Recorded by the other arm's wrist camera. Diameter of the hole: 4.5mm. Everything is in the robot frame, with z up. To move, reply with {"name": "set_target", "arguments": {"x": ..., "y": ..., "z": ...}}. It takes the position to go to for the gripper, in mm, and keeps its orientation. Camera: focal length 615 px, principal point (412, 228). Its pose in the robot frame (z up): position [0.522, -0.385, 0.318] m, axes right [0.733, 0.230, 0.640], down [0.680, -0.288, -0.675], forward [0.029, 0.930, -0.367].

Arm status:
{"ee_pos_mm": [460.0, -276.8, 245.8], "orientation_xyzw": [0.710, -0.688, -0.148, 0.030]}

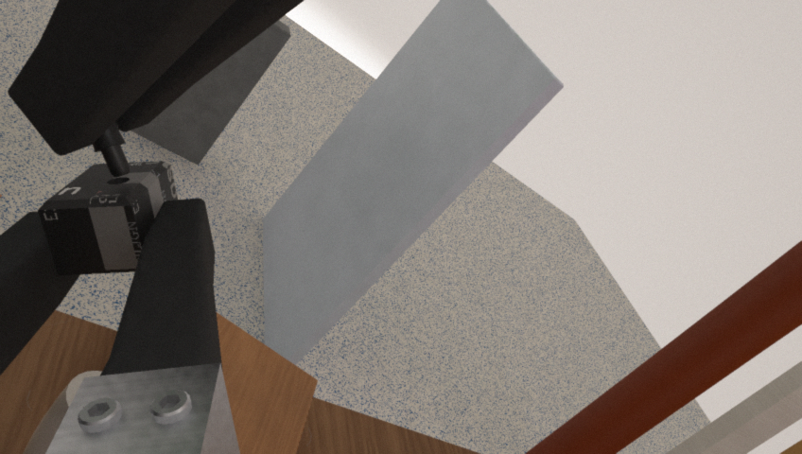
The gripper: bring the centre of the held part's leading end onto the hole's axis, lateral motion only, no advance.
{"name": "set_target", "arguments": {"x": 457.8, "y": -275.2, "z": 244.1}}
